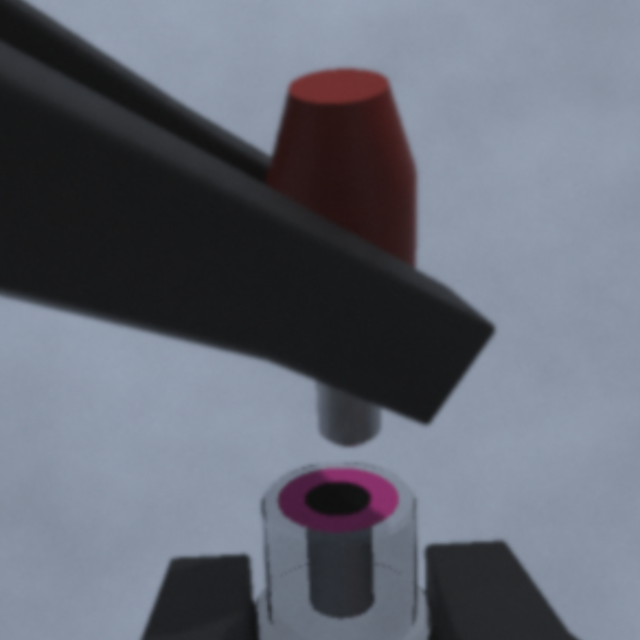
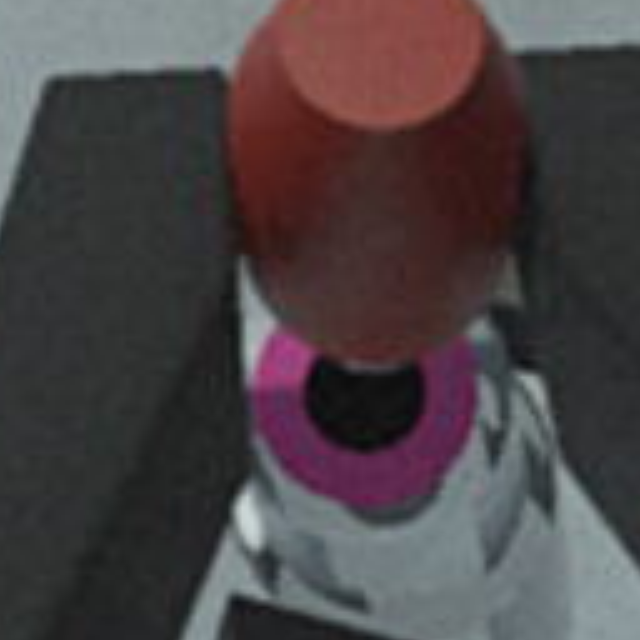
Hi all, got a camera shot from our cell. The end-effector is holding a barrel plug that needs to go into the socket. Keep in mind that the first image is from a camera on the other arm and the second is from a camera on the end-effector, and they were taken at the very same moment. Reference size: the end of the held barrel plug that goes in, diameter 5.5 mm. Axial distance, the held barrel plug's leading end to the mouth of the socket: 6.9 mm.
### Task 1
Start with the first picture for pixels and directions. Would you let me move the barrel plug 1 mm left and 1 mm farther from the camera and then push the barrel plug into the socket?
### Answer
Not yet. Swing the barrel plug's rear end 7° farther from the camera, pivoting on its tip. Then make that move, and guide it straight in.
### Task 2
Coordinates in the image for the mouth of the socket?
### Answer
(337, 498)
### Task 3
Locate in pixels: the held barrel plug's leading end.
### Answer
(349, 434)
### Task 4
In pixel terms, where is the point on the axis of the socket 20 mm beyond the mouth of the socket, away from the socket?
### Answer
(329, 294)
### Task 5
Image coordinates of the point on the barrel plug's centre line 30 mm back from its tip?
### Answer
(339, 107)
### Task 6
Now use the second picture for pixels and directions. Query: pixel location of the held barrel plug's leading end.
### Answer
(370, 317)
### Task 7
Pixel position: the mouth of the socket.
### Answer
(364, 391)
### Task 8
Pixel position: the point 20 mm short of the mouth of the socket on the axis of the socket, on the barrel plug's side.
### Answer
(317, 226)
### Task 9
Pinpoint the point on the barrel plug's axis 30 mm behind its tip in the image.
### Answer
(378, 50)
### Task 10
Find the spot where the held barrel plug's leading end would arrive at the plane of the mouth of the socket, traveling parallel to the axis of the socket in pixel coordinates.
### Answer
(385, 371)
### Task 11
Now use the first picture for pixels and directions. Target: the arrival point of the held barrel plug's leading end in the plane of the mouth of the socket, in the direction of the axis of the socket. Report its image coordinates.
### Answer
(352, 501)
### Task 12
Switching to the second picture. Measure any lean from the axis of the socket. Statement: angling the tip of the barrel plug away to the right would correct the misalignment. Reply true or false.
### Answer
true
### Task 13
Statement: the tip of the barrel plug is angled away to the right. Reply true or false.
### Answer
false
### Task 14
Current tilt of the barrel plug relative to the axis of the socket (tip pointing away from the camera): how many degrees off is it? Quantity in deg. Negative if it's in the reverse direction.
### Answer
+4
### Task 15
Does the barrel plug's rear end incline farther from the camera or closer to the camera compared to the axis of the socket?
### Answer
Closer
